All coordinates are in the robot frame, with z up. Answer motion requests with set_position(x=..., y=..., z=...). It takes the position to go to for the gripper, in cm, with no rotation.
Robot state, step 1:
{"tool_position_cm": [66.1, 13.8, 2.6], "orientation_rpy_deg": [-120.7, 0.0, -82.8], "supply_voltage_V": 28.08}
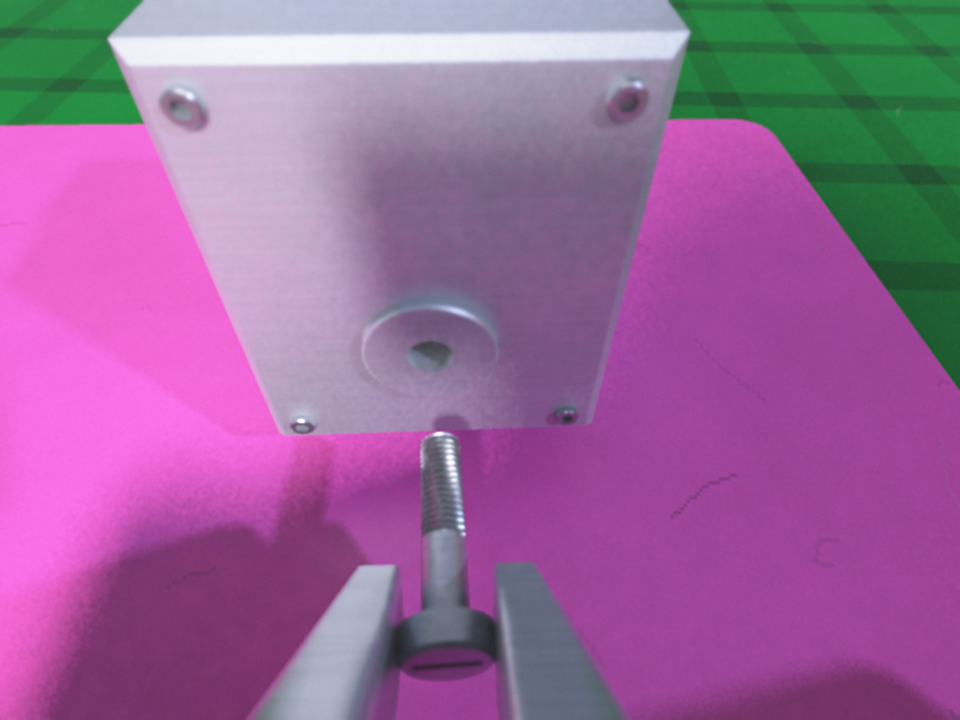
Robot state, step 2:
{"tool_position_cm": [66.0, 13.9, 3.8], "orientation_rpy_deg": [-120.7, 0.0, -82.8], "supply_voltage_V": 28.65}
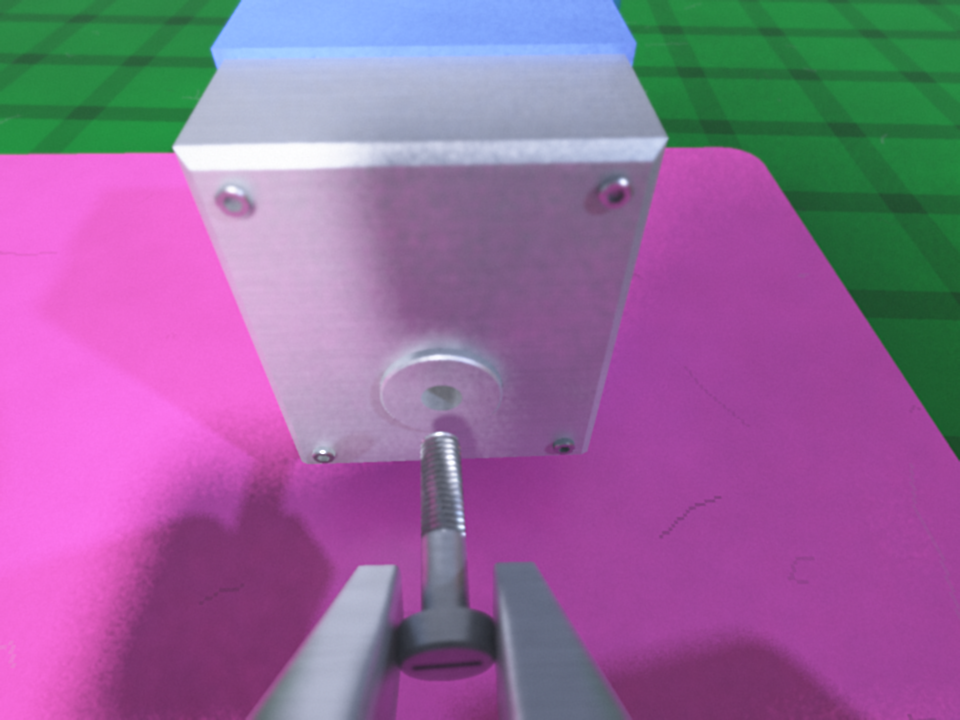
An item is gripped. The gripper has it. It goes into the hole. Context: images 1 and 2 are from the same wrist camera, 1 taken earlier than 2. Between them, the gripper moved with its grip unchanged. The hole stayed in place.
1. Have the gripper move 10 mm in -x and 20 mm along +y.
set_position(x=65.0, y=15.9, z=3.8)
